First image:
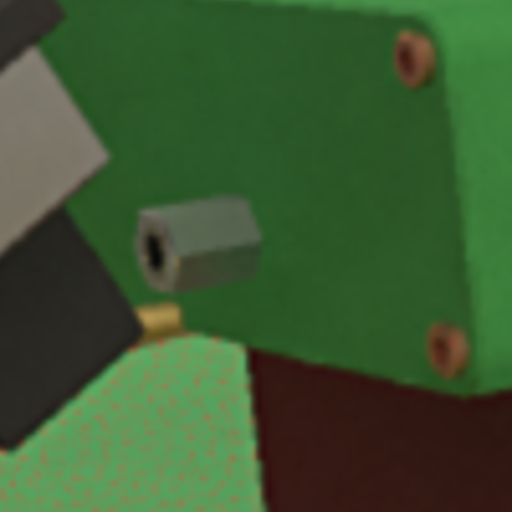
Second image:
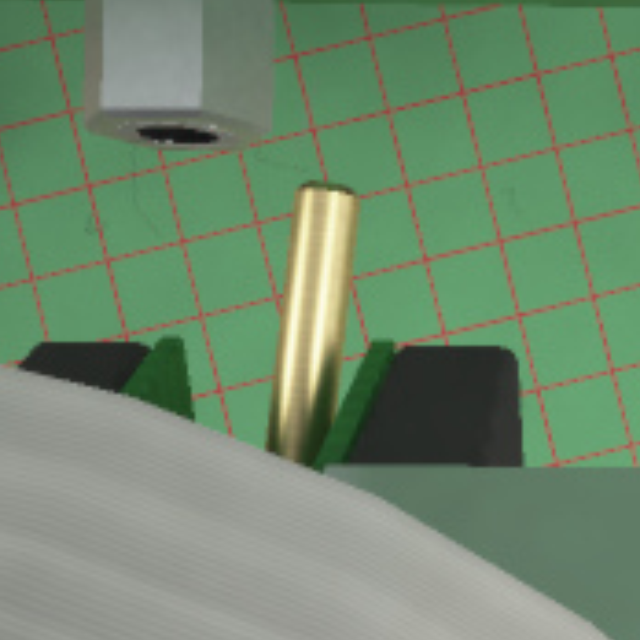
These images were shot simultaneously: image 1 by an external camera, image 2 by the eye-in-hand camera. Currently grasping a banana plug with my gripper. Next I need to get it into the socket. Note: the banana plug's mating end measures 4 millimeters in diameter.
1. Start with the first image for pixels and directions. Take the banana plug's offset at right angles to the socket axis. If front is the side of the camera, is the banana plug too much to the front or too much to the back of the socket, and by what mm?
Too much to the front, 5.8 mm.
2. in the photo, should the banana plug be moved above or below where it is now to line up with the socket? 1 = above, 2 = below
1
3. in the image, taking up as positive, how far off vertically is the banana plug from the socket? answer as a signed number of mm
-8.0 mm
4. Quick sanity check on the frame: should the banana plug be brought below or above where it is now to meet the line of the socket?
Above
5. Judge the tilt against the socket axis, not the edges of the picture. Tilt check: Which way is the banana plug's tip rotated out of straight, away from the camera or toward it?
The tip is rotated 6° toward the camera.
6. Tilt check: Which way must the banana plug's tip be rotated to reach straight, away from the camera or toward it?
The tip must be rotated 6° away from the camera.
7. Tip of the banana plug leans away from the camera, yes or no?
No
